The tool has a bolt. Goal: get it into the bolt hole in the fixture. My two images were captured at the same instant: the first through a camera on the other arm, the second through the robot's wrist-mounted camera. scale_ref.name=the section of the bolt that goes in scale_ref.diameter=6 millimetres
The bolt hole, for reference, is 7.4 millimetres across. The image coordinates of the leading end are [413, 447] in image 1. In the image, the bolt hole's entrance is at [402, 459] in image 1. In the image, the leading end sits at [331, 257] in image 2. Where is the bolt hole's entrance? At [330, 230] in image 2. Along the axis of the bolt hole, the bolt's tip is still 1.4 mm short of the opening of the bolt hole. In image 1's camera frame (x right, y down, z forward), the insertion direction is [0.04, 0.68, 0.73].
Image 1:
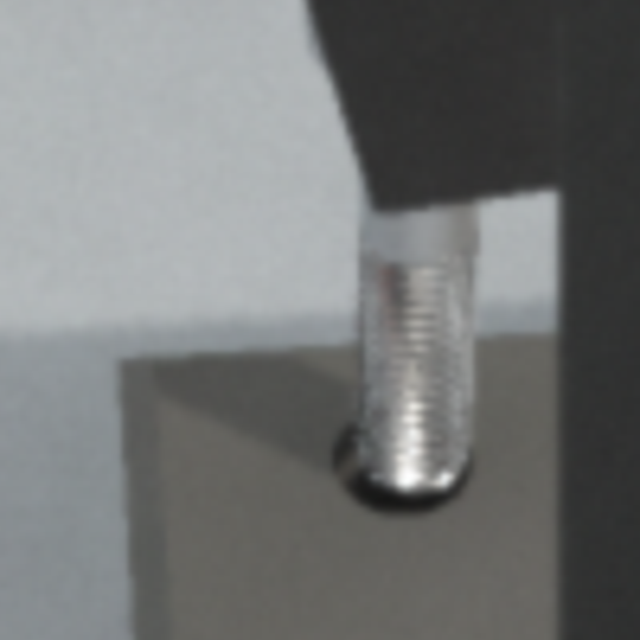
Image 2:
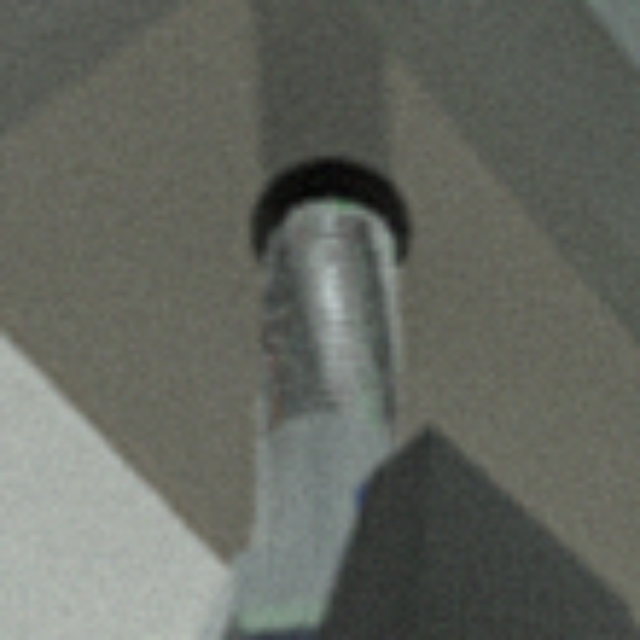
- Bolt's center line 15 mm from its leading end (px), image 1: [417, 262]
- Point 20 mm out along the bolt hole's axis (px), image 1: [407, 209]
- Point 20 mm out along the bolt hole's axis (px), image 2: [328, 462]
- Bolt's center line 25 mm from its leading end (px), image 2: [327, 562]
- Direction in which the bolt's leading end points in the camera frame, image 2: [0.00, -0.58, 0.81]
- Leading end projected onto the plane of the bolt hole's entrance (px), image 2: [331, 242]
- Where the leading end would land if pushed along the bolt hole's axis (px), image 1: [412, 463]
